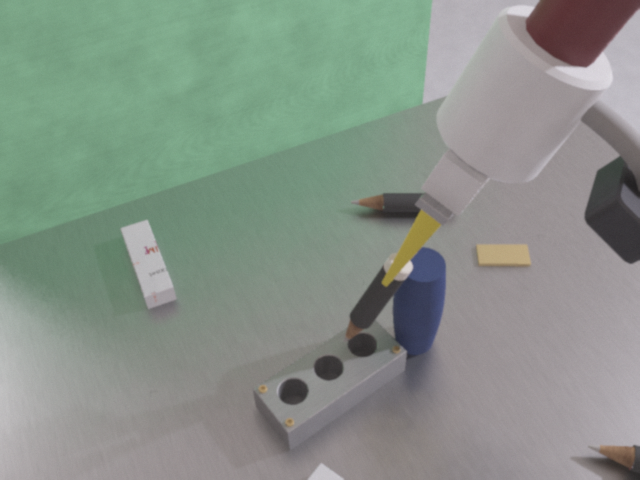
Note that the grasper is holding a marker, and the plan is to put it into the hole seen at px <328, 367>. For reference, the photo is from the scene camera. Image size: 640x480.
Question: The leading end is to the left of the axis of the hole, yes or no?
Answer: No
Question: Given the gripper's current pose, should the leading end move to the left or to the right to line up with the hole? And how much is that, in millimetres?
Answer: 12.3 mm left
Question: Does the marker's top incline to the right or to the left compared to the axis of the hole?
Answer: Right
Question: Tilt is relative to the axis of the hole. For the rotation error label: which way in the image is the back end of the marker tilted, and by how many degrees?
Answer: Right, 23°
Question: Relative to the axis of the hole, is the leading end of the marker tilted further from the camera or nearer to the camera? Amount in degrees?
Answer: 2° nearer
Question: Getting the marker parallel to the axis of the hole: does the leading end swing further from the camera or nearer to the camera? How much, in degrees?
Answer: 2° further
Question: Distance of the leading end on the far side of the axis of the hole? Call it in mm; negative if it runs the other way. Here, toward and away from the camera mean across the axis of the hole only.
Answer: 20.3
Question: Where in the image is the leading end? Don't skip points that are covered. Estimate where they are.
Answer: (344, 341)
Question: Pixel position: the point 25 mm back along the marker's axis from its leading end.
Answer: (358, 322)
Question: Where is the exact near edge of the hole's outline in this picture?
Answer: (328, 380)
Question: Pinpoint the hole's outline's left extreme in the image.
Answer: (313, 367)
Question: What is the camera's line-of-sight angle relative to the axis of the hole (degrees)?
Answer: 32
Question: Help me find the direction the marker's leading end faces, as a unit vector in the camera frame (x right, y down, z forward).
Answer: [-0.37, 0.64, 0.67]
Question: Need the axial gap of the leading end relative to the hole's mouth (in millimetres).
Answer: 3.1
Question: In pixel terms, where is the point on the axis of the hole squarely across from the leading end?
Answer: (328, 364)
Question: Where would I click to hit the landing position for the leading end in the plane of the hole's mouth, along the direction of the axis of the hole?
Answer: (344, 343)
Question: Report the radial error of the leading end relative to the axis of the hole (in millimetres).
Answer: 23.8
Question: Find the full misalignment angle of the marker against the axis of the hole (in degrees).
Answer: 24
